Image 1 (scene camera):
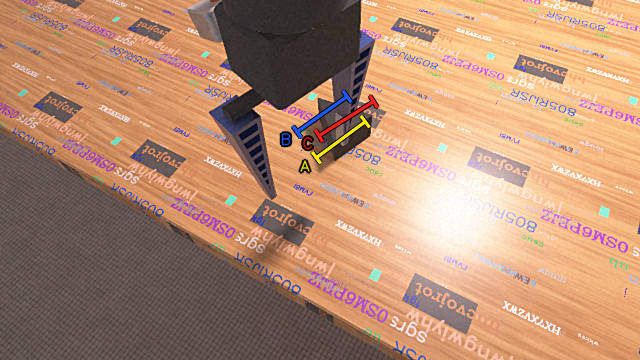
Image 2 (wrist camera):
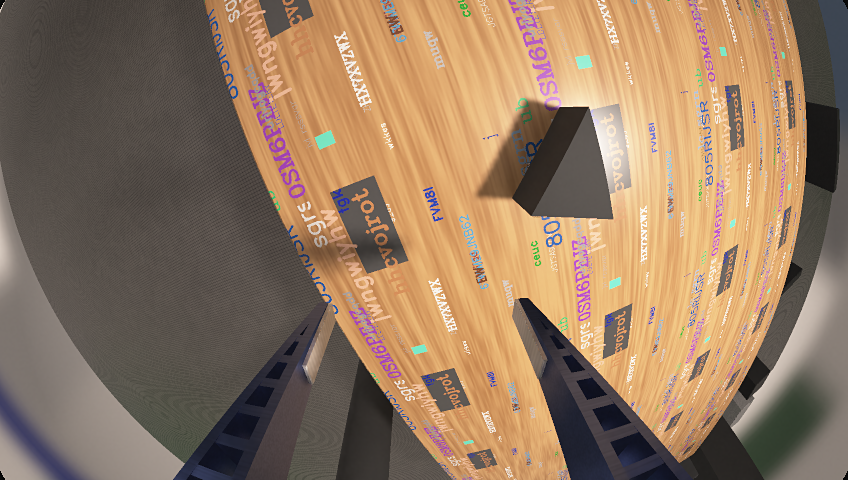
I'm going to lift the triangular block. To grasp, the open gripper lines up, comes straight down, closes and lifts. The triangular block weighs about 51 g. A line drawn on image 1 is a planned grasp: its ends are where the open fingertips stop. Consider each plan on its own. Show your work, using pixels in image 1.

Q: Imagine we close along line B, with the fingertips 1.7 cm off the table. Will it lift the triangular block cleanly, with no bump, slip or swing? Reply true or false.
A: Open fingertips: [297, 131] and [347, 96]
Way in: clear.
The fingers overlap it by 1.8 cm from their tips.
Width at the pads: 1.2 cm
Once gripped, the pads press on it about 25° from head-on.
Weight: about 51 g
Center of mass: [341, 128], 3.0 cm horizontally from the middle of where it's gripped
The pads can hold that.
Answer: true

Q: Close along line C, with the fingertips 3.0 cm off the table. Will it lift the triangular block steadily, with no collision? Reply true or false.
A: Open fingertips: [319, 135] and [373, 101]
Way in: clear.
The fingers overlap it by 0.6 cm from their tips.
Width at the pads: 4.0 cm
Once gripped, the pads press on it about 25° from head-on.
Weight: about 51 g
Center of mass: [341, 128], 0.1 cm horizontally from the middle of where it's gripped
The pads can hold that.
Answer: true
